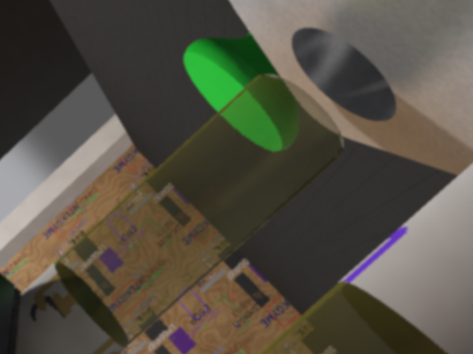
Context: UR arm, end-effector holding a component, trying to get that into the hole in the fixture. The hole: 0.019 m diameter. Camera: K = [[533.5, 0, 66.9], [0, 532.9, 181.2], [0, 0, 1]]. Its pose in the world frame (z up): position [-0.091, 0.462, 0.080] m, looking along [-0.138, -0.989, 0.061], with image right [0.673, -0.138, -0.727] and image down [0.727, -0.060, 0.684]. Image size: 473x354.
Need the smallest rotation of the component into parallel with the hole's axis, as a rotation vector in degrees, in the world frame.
[0, 0, 0]

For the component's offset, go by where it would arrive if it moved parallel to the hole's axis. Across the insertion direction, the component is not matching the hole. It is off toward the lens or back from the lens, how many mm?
Back from the lens, 3.5 mm.

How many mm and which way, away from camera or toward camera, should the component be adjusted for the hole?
3.5 mm toward the camera.

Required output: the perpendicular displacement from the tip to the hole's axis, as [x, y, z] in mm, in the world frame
[-0.3, 3.5, 0.0]

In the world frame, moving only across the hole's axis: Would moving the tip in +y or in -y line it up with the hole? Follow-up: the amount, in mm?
+y, 3.5 mm

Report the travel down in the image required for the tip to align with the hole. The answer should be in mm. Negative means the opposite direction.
-0.1

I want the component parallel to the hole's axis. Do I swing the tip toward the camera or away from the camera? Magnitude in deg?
0°

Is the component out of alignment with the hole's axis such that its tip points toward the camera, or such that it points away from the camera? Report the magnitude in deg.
0°

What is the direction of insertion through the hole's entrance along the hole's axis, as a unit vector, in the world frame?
[0.00, 0.00, -1.00]

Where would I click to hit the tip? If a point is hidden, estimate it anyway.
(301, 112)

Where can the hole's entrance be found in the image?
(340, 75)

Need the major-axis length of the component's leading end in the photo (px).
103 px

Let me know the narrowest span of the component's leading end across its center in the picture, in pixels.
34 px

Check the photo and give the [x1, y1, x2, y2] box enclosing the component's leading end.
[263, 74, 342, 149]

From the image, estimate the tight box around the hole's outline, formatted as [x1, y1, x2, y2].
[291, 27, 396, 121]

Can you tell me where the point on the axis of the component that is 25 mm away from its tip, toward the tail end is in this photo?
(184, 218)

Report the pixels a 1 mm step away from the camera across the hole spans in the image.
2.9

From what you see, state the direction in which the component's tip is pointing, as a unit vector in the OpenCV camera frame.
[0.73, -0.68, -0.07]

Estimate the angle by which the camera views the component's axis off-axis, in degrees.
72°

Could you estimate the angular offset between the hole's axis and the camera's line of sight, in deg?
67°

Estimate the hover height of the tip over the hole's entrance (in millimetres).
6.8 mm

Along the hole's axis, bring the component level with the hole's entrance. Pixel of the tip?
(333, 82)
